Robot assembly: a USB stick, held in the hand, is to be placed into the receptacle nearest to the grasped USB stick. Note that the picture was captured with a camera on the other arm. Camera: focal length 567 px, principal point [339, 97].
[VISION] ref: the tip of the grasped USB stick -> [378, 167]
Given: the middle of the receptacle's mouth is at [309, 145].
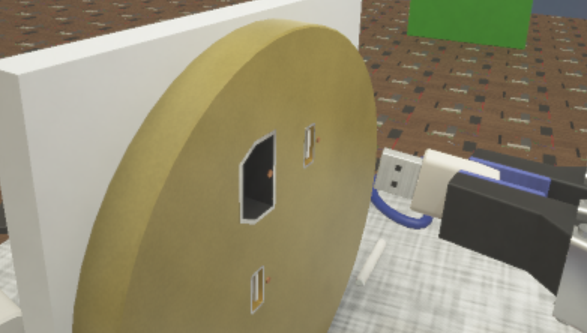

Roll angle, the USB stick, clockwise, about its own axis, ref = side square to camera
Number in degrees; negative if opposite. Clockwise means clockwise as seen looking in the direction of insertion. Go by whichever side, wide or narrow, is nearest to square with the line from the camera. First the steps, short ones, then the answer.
Across its tip, its midline runs from [374, 185] to [383, 149]
Square to the camera, that would run from [373, 187] to [384, 148]
So it's rolled about 24° counterclockwise
Final answer: -24

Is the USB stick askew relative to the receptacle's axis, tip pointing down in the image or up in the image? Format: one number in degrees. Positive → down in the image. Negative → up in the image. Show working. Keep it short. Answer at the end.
Tip at [378, 167]
10 mm back along its center line: [411, 177]
If it were straight, that would be at [410, 176]
The difference has a component of 0.5 px down in the image
At about 3.42 px/mm, that's 0.5 / 3.42 = 0.1 mm
Its tail end leans asin(0.1 / 10) = 1° that way, so its tip points up in the image
Final answer: -1

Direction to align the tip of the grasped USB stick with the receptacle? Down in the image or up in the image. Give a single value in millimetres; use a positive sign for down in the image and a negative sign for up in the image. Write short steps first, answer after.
Tip at [378, 167], receptacle at [309, 145]
Gap along the axis ≈ 24.8 mm
Pushed straight in, it lands at [307, 148]
Its miss has a component of 3.0 px down in the image
Scale that way ≈ 3.16 px/mm
Offset = 3.0 / 3.16 = 0.9 mm
Final answer: -0.9

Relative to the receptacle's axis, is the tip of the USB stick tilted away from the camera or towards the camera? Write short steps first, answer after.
If it were straight, the USB stick would be seen about 71° from end-on
It's seen about 87° from end-on
Its tail end leans 87 - 71 = 16° away from the camera, so its tip points towards the camera
Final answer: Towards

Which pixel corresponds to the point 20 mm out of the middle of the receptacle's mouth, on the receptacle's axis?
[366, 161]

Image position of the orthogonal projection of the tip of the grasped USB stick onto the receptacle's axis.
[380, 165]

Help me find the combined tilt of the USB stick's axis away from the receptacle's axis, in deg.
16
